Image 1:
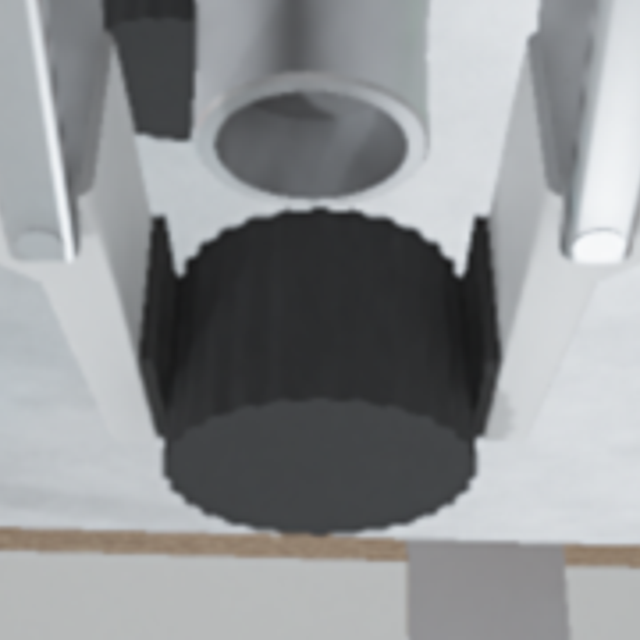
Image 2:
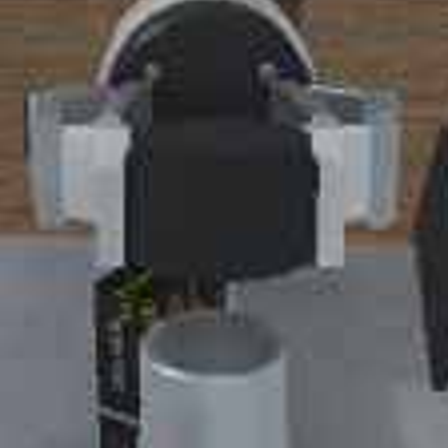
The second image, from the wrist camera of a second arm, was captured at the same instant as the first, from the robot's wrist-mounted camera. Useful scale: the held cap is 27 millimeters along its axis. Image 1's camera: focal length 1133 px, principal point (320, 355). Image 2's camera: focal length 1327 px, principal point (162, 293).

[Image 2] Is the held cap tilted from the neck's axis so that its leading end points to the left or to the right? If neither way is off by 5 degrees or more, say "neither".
neither
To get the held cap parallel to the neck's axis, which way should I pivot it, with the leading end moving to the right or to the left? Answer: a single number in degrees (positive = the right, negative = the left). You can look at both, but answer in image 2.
0
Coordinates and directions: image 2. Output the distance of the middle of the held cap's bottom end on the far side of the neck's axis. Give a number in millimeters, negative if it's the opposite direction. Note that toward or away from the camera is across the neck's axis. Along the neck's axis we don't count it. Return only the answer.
-2.1
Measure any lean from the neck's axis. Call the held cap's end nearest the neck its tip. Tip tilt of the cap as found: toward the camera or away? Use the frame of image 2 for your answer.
As found, the tip is tilted 9° toward the camera.
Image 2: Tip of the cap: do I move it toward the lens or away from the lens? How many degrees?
Away from the lens, 9°
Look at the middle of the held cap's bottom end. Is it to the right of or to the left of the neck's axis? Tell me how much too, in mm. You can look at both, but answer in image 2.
1.5 mm right
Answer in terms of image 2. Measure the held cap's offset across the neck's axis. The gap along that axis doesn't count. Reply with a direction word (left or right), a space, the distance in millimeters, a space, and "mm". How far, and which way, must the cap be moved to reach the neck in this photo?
left 1.5 mm
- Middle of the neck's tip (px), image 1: (311, 149)
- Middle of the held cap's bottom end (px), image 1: (319, 297)
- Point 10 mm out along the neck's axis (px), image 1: (310, 210)
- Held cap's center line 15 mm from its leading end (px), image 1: (319, 392)
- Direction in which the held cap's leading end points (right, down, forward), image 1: [0.00, -0.85, 0.52]
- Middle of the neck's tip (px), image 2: (213, 341)
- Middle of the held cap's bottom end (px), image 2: (220, 256)
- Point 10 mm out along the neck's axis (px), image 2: (213, 302)
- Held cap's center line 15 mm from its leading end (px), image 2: (220, 189)
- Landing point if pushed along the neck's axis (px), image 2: (219, 346)
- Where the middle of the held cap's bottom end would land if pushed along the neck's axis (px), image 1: (321, 158)
